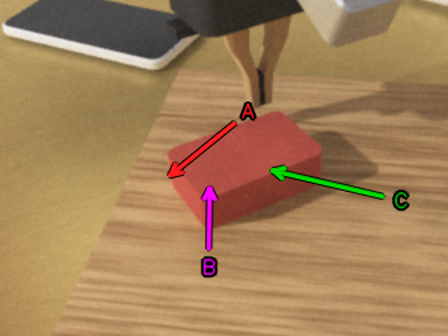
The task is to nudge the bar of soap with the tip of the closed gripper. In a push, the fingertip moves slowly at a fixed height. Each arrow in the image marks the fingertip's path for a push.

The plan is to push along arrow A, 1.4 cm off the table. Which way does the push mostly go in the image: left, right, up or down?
left

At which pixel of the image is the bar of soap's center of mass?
[245, 166]

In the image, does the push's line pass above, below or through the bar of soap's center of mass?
Above it

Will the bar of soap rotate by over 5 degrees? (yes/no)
yes
